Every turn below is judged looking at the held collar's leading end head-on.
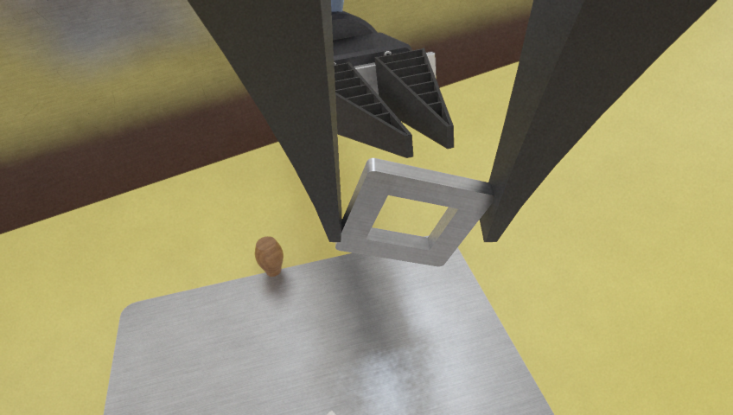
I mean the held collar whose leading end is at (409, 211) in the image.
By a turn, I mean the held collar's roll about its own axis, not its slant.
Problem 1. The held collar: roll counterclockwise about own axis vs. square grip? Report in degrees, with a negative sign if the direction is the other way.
17
